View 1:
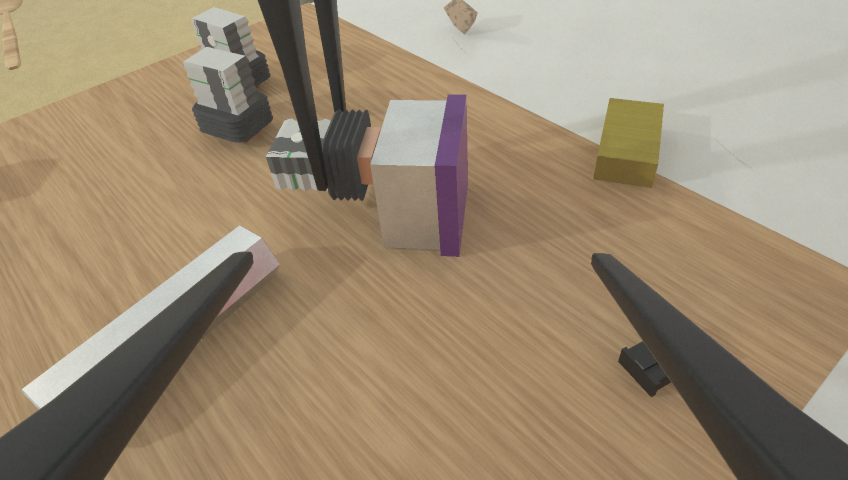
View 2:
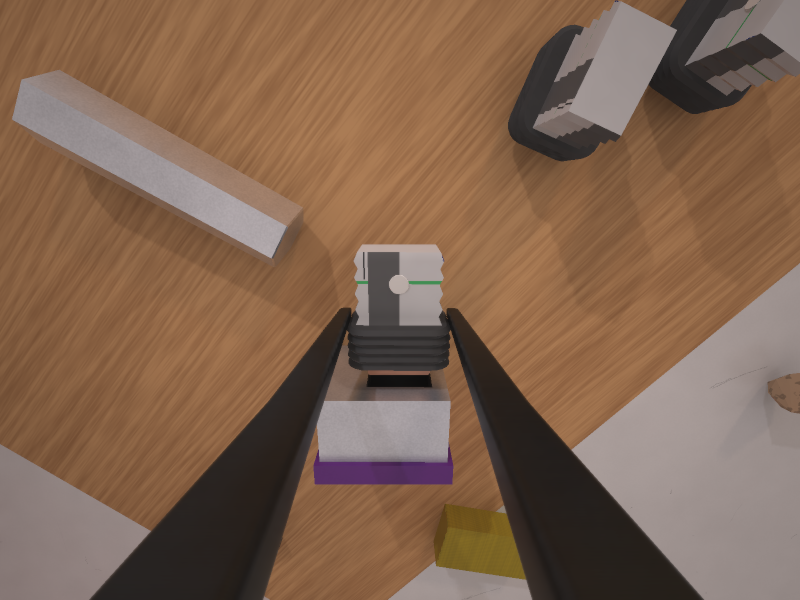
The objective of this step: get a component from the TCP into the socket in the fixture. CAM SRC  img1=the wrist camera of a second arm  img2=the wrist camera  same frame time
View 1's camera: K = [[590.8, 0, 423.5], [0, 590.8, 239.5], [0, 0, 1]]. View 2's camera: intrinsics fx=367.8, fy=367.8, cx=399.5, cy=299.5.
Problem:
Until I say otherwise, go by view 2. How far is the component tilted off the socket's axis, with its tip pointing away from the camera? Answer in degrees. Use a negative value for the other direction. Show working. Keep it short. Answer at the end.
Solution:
Tip at (398, 366)
30 mm back along its center line: (398, 291)
If it were straight, that would be at (399, 291)
The difference has a component of 0.1 px away from the camera
At about 0.75 px/mm, that's 0.1 / 0.75 = 0.1 mm
Its rear end leans asin(0.1 / 30) = 0° that way
Answer: 0
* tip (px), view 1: (378, 155)
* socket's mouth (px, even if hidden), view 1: (387, 155)
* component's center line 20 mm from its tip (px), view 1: (334, 154)
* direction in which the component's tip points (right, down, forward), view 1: [0.99, 0.04, -0.14]
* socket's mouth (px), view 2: (399, 376)
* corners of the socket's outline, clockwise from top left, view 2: (370, 366), (428, 366), (431, 386), (367, 386)
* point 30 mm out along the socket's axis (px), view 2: (399, 303)
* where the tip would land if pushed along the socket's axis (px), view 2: (398, 376)
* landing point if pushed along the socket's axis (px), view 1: (387, 155)
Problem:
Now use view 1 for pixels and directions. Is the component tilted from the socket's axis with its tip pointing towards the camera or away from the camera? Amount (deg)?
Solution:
0 degrees
